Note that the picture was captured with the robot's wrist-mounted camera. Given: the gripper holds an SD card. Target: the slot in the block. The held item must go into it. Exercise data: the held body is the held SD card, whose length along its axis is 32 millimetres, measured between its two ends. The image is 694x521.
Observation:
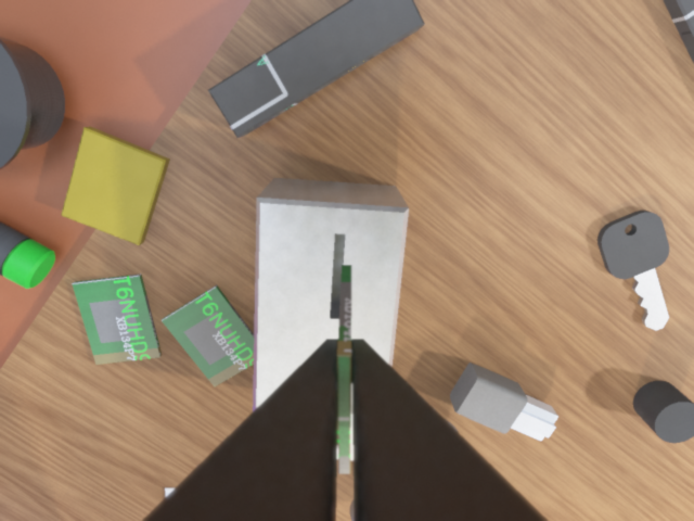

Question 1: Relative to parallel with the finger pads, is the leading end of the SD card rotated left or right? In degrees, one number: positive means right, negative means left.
+1
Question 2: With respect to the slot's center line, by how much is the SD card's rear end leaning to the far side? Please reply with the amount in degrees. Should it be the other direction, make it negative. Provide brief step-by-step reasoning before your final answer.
If it were straight, the SD card would be seen about 23° from end-on
It's seen about 31° from end-on
Its rear end leans 31 - 23 = 8° to the far side, so its leading end points to the near side
=> +8
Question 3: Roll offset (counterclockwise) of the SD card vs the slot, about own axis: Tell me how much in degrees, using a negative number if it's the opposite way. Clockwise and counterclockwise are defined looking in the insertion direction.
+4
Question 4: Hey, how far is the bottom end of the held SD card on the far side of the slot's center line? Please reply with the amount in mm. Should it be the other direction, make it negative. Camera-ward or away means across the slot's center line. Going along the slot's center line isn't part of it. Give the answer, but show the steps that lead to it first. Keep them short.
Leading end at (346, 315), slot at (337, 277)
Gap along the axis ≈ 32.0 mm
Pushed straight in, it lands at (346, 268)
Its miss has a component of 9.1 px to the near side
Scale that way ≈ 3.46 px/mm
Offset = 9.1 / 3.46 = 2.6 mm
=> -2.6
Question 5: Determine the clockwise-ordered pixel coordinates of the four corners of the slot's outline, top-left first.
(334, 233), (345, 234), (339, 319), (329, 318)
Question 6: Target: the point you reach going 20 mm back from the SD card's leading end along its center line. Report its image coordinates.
(345, 372)
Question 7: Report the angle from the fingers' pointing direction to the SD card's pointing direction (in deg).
7
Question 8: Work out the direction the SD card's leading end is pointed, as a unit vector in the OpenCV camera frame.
[0.02, -0.42, 0.91]
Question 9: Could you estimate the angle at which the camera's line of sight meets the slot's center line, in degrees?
19
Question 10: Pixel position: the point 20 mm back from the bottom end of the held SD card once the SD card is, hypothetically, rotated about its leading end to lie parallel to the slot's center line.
(347, 359)
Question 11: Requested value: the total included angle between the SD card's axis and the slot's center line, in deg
8
